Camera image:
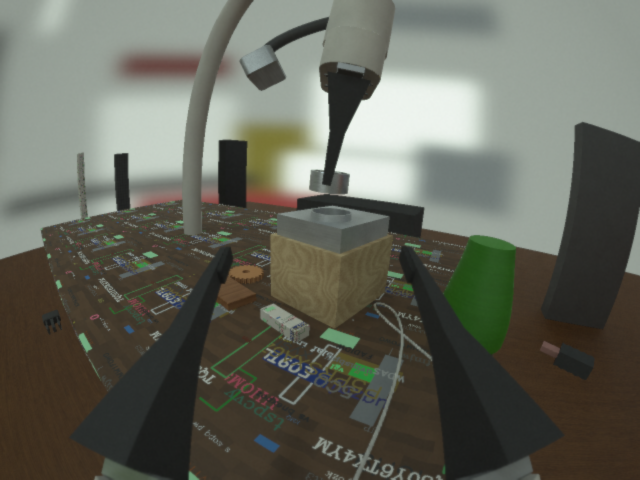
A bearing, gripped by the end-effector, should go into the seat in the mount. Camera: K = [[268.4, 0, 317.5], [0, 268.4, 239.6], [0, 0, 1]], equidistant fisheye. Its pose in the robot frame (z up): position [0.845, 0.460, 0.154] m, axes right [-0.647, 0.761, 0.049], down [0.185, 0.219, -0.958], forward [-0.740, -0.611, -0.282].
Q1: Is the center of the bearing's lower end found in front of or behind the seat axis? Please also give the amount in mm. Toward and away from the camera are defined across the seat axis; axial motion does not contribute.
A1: Can't tell exactly from this view: probably between 19 mm in front and 5 mm behind. A closer look or another angle would help.
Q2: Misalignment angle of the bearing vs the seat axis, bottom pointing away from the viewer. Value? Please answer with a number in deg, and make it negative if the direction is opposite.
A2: +2
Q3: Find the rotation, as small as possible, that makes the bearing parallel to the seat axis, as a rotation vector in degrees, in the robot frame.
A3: [3, 0, 0]
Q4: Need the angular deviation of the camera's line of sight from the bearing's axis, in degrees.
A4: 82 degrees
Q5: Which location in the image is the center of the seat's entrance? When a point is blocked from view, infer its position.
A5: (331, 211)
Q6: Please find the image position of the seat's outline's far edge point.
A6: (331, 208)
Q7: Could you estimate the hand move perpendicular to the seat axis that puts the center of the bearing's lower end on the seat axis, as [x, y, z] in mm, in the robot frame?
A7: [-6.0, 0.8, 0.0]
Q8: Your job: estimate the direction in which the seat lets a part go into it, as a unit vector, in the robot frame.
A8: [0.00, 0.00, -1.00]
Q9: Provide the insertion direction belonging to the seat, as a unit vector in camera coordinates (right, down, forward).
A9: [-0.05, 0.96, 0.28]
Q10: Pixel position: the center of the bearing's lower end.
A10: (328, 190)
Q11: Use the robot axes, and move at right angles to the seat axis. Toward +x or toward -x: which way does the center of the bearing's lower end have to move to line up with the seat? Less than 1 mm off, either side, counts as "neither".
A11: -x
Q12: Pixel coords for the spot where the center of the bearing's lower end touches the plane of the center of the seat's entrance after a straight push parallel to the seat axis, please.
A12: (327, 211)
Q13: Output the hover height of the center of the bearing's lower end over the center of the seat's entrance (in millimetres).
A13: 21 mm
